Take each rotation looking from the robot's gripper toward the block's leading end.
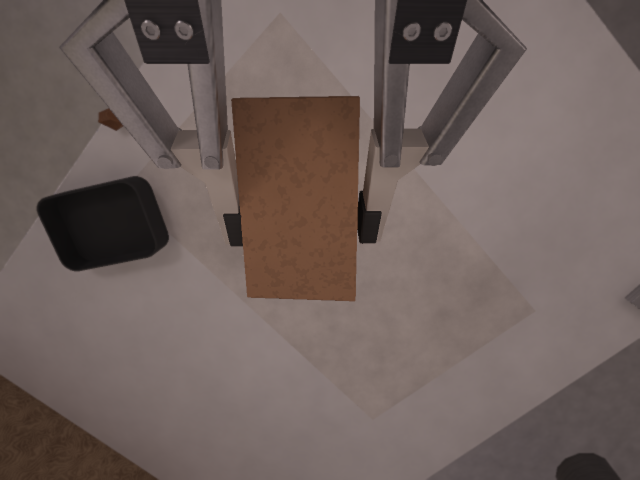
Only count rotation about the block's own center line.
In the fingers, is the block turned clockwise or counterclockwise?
clockwise
